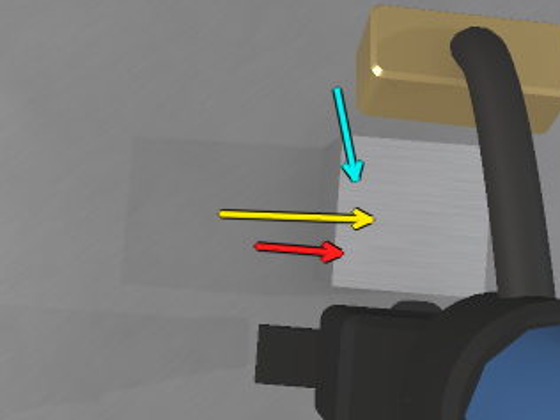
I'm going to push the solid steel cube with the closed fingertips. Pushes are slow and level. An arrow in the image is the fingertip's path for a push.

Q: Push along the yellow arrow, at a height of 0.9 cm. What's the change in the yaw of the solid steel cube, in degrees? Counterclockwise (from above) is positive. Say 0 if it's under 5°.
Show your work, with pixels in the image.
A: The push goes from [221, 213] to [369, 219].
In the image, it goes mostly right.
The center of mass is at [397, 217]. Projected to the push's height, it's at [388, 218].
The push's line passes through the center of mass.
Pushing right, through the center of mass, slides it with almost no turn.
Answer: 0
